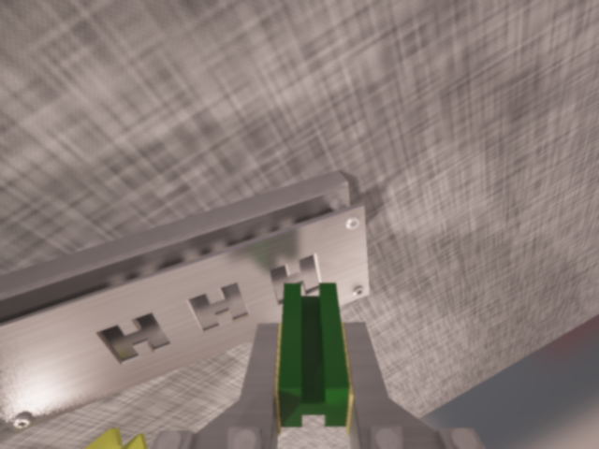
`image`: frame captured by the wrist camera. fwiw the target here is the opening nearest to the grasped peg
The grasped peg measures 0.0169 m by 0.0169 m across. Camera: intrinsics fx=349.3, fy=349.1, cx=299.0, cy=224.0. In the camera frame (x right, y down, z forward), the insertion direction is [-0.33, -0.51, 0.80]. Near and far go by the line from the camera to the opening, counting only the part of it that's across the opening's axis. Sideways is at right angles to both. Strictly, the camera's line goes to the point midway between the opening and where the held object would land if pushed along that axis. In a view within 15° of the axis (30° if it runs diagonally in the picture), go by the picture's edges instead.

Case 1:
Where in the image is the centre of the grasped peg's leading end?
(310, 301)
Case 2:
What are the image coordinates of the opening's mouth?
(296, 280)
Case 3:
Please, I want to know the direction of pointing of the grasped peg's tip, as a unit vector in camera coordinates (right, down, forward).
[0.00, -0.54, 0.84]
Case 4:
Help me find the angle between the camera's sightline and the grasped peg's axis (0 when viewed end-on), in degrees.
44.9
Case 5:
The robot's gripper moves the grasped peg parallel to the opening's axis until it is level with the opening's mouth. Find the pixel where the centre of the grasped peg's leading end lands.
(295, 273)
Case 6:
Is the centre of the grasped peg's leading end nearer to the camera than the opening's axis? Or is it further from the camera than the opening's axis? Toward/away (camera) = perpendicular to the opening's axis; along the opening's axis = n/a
nearer
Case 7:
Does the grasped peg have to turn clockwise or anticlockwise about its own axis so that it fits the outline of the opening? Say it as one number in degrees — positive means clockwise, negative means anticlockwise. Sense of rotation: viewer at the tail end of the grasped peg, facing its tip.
-8.5
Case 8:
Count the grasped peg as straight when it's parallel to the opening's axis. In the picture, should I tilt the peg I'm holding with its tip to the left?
Yes
